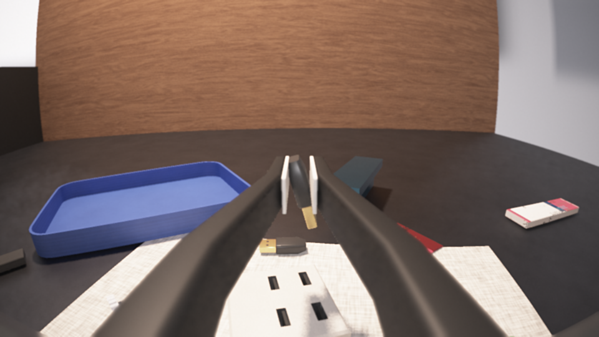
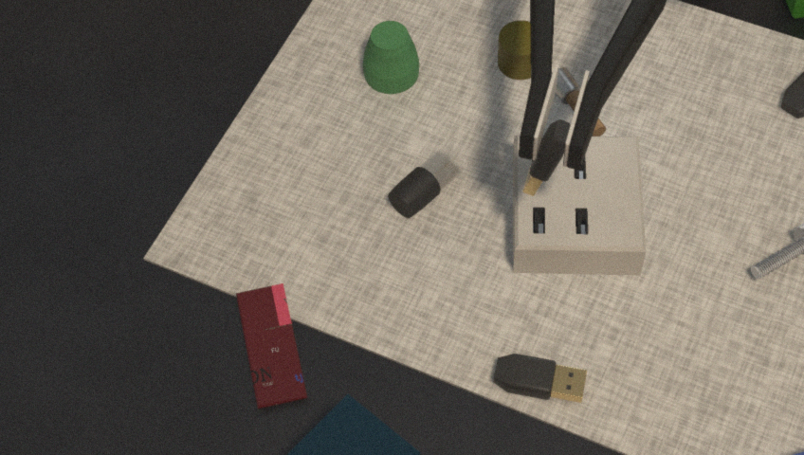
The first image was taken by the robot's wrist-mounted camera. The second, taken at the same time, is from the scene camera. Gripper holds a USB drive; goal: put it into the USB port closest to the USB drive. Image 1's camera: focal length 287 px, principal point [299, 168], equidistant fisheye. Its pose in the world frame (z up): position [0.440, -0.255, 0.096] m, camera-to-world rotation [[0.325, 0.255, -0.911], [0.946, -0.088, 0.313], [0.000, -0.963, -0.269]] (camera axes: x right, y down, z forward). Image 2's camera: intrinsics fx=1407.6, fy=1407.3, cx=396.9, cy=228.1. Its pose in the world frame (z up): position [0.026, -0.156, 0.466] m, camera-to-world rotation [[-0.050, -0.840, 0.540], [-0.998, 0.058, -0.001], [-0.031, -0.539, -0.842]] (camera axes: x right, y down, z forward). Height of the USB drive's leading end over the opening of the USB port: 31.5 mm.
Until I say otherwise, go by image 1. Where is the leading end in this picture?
[312, 222]

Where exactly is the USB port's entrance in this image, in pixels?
[304, 278]

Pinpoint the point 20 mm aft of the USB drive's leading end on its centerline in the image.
[301, 186]

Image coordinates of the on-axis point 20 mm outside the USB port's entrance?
[305, 246]

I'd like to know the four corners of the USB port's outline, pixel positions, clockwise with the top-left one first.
[297, 272], [306, 271], [312, 284], [303, 286]

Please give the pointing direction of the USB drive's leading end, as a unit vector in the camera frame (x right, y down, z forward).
[0.26, 0.91, 0.31]

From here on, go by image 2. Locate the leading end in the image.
[531, 182]

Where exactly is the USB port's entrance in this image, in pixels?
[538, 220]

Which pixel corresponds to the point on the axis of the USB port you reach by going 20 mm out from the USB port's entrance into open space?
[541, 191]

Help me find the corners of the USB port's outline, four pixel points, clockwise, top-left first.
[532, 207], [544, 207], [545, 233], [532, 233]

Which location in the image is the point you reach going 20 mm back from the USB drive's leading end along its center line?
[549, 152]

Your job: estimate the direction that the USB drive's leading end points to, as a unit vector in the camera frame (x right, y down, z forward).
[-0.24, 0.51, 0.83]

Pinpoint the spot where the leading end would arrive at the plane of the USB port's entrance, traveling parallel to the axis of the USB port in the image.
[527, 227]

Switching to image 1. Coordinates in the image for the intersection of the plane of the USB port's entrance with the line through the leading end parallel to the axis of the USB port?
[311, 273]

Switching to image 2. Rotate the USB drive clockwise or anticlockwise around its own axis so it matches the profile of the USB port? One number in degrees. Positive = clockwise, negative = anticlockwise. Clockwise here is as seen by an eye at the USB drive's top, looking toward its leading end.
-14

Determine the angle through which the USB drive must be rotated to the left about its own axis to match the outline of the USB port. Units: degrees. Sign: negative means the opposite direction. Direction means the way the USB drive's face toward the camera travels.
-14

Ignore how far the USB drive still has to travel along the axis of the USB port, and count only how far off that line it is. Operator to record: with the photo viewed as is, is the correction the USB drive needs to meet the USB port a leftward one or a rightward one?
Rightward

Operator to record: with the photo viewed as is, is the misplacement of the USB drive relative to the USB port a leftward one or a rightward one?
Leftward

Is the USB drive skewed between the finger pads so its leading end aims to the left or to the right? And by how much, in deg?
15° left

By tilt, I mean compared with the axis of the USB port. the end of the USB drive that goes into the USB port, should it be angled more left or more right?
right

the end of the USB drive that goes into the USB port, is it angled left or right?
left

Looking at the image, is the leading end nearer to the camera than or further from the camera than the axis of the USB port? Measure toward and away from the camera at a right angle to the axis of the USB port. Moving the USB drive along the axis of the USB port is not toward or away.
Nearer

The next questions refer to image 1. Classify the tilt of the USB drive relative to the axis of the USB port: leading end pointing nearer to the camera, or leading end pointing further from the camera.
Further

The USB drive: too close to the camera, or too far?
Too far
